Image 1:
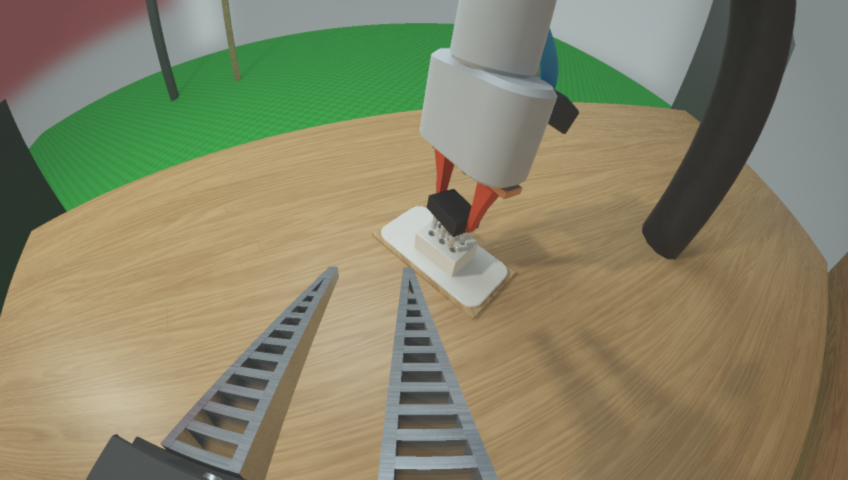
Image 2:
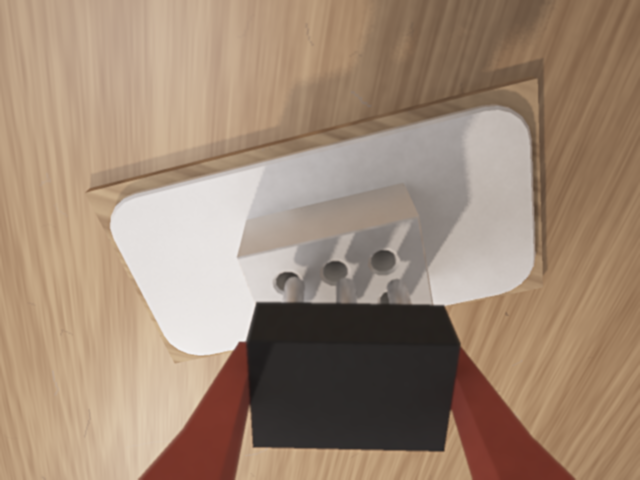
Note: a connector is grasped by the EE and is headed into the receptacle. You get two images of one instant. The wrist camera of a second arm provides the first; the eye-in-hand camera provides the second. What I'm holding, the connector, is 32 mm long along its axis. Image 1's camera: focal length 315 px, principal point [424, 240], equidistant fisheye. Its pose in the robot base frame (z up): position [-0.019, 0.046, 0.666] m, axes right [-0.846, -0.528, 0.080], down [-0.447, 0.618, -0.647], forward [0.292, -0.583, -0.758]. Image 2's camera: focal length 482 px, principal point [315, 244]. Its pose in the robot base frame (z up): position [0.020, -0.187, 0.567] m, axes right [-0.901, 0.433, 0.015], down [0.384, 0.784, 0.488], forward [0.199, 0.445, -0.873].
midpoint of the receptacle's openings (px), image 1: [447, 237]
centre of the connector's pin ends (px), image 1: [447, 234]
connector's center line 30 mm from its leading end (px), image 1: [454, 206]
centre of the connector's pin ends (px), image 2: [344, 308]
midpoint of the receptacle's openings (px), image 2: [340, 292]
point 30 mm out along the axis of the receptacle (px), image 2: [350, 380]
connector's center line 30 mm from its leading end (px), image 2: [350, 393]
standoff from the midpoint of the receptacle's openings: 5.0 mm
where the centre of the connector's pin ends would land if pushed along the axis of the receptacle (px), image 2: [343, 296]
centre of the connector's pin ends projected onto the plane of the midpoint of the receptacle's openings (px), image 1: [446, 238]
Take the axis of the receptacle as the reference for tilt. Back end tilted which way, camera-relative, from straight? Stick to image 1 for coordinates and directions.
Away from the camera.
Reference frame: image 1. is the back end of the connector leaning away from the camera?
yes
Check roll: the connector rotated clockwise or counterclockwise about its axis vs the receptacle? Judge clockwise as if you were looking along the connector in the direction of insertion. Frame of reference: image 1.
clockwise
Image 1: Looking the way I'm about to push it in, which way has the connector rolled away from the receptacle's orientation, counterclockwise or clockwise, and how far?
Clockwise, 14.5°.
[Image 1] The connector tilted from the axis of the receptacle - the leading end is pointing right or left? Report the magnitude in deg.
left, 2.4 deg
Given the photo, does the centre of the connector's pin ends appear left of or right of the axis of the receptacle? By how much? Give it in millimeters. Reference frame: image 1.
left, 0.4 mm
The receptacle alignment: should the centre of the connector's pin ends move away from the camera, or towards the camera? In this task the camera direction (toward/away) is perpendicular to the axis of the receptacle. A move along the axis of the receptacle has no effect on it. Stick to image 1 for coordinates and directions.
away
